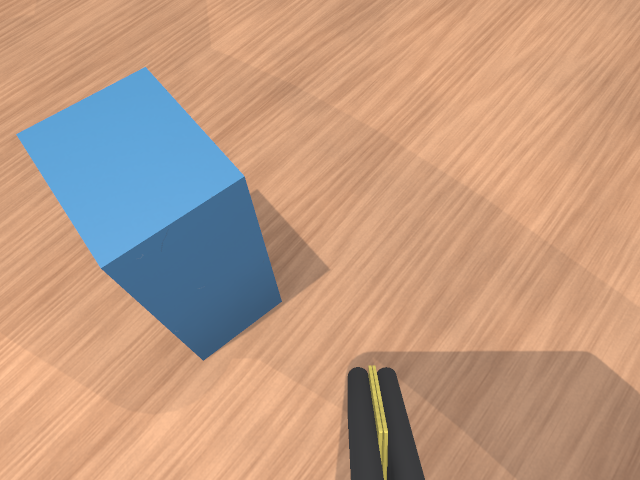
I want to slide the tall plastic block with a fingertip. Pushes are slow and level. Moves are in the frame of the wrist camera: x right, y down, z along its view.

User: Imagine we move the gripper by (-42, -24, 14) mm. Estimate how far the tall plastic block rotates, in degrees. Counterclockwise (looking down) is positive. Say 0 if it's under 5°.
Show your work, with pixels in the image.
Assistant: The push goes from (371, 393) to (227, 298).
In the image, it goes mostly left.
The center of mass is at (178, 236). Projected to the push's height, it's at (204, 277).
The push's line passes through the center of mass.
Pushing left, through the center of mass, slides it with almost no turn.
Answer: 0
